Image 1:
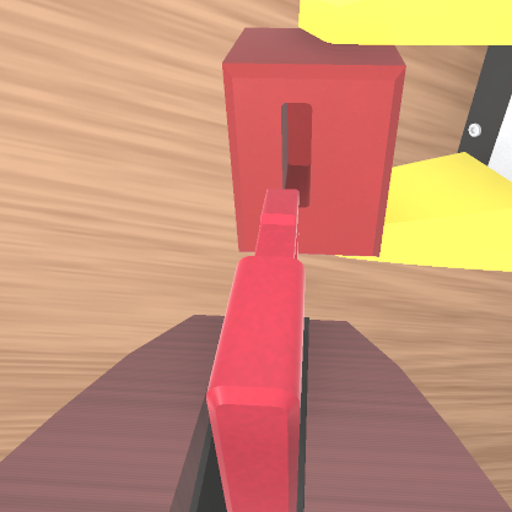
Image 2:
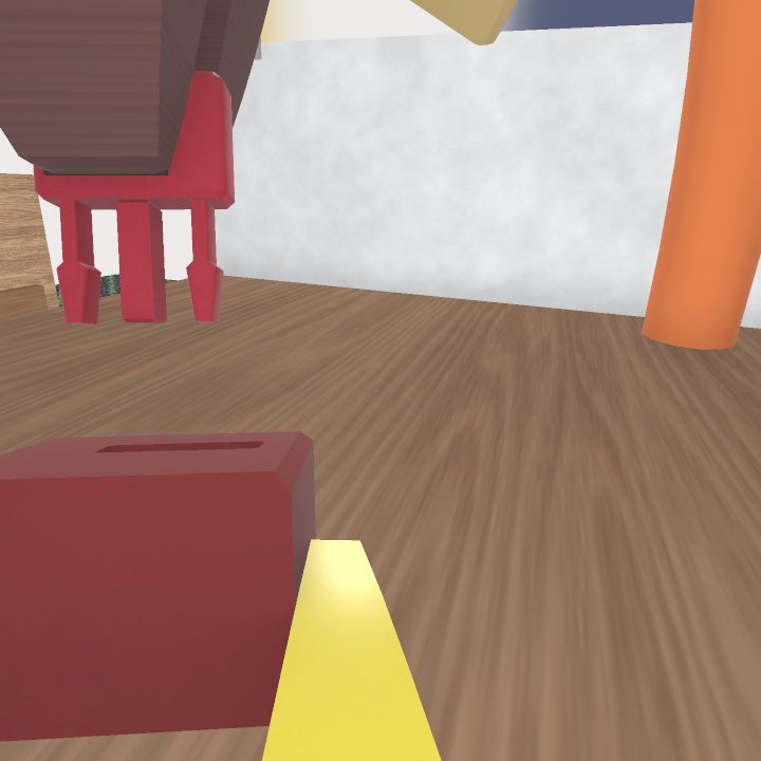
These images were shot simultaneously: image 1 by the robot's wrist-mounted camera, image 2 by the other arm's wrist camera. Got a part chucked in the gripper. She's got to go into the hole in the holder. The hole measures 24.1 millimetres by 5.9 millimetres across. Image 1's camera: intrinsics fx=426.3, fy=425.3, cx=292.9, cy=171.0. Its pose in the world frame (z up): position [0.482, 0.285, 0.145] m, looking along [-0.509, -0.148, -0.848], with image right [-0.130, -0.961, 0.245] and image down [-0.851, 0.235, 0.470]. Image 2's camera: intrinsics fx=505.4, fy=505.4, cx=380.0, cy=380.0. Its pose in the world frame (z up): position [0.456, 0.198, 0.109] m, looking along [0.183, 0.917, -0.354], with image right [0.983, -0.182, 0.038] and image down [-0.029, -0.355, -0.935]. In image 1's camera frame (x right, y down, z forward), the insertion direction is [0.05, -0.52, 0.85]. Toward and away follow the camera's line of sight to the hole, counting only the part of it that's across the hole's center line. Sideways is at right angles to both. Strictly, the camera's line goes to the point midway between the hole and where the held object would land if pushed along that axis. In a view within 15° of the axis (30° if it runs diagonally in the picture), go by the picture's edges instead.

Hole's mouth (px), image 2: (182, 446)
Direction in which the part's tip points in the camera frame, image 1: [0.05, -0.52, 0.85]
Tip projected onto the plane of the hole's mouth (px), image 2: (151, 446)
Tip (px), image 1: (283, 240)
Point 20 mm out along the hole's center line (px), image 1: (290, 219)
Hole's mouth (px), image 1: (296, 158)
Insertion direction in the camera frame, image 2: [0.02, 1.00, 0.06]

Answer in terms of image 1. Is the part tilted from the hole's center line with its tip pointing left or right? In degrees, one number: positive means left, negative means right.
0
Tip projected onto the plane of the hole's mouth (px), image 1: (290, 180)
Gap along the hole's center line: 19.0 mm
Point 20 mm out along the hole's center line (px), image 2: (177, 315)
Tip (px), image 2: (145, 323)
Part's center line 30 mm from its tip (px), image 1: (263, 419)
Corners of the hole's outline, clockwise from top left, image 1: (280, 102), (312, 103), (309, 207), (282, 206)
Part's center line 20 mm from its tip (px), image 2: (139, 189)

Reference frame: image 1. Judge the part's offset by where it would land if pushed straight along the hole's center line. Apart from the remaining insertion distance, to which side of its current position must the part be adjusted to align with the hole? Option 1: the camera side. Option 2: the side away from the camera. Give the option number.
1

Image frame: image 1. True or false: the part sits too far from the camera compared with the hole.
True

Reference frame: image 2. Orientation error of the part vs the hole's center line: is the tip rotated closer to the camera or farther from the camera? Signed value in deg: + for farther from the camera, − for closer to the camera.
0

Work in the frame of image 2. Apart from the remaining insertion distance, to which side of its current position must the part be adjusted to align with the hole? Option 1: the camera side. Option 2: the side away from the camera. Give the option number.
1

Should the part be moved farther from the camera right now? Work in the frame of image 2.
No
